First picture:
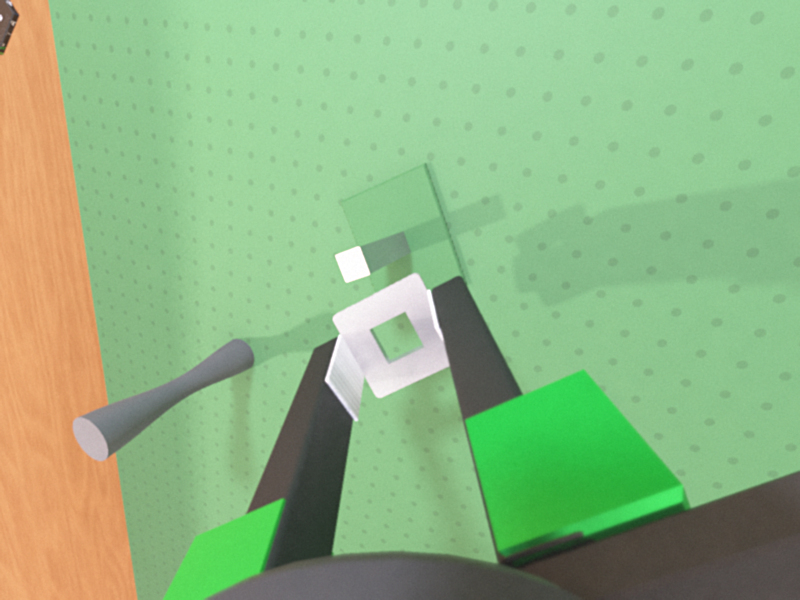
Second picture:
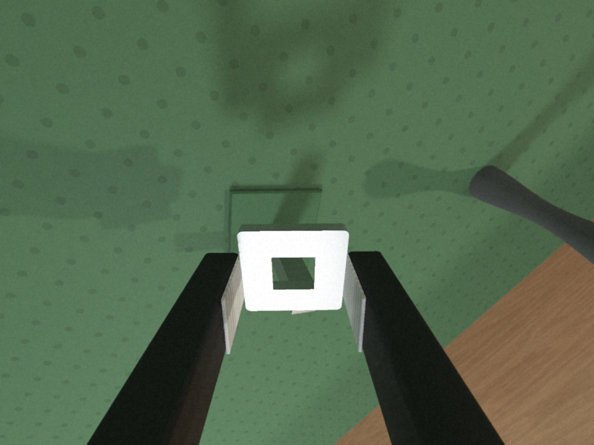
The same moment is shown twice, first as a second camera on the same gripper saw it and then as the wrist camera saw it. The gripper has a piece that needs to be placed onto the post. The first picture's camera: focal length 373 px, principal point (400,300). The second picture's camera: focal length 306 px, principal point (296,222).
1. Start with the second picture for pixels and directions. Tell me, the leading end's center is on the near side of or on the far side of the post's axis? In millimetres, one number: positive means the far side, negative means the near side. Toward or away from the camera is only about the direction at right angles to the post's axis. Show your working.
The second picture: leading end at (293,265), post at (305,303)
The first picture: leading end at (398,334), post at (352,264)
Let g be the gap along the axis, d the offset away from the second picture's camera, and s the offset to the right in the second picture
s ≈ 1.9 mm
In the second picture it looks -14.1 mm out along the axis: 0.78 g + 0.63 d - 0.01 s = -14.1
In the first picture it looks 31.0 mm across the axis (down is positive): -0.92 d + 0.38 s = 31.0
Solving: g = 8.5 mm, d = -32.9 mm
Answer: -32.9
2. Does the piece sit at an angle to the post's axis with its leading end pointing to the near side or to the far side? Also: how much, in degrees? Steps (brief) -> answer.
Leading end at (293,265)
10 mm back along its center line: (293,284)
If it were straight, that would be at (302,283)
The difference has a component of 2.3 px to the near side
At about 2.04 px/mm, that's 2.3 / 2.04 = 1.1 mm
Its tail end leans asin(1.1 / 10) = 6° that way, so its leading end points to the far side
Answer: 6° to the far side
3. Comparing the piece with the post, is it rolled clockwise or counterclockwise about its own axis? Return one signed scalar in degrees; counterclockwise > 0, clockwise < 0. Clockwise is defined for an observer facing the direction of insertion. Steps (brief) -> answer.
Across its leading end, its midline runs from (243,265) to (342,264)
Matched to the post, that would run from (243,260) to (341,269)
So it's rolled about 8° counterclockwise
Answer: 8
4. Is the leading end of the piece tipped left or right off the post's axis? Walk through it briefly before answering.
Leading end at (293,265)
10 mm back along its center line: (293,284)
If it were straight, that would be at (302,283)
The difference has a component of 7.9 px left
At about 2.98 px/mm, that's 7.9 / 2.98 = 2.7 mm
Its tail end leans asin(2.7 / 10) = 16° that way, so its leading end points right
Answer: right
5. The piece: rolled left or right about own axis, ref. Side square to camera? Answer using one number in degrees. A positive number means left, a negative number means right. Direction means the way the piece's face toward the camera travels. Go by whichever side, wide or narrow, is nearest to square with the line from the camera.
0
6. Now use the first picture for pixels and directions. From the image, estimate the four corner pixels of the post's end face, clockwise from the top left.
(335,255), (359,246), (369,274), (346,282)
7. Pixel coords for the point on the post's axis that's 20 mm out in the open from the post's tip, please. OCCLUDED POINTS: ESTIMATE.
(326,276)
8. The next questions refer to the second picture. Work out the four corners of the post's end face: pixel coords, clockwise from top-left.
(295,295), (319,292), (315,310), (291,314)
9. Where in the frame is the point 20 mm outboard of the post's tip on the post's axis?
(321,340)
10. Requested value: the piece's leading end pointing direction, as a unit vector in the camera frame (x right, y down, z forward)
[-0.02, -0.53, 0.85]
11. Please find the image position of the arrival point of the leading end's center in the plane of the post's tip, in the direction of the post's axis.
(287,251)
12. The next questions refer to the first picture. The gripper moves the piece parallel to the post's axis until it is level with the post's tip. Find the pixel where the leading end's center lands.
(405,327)
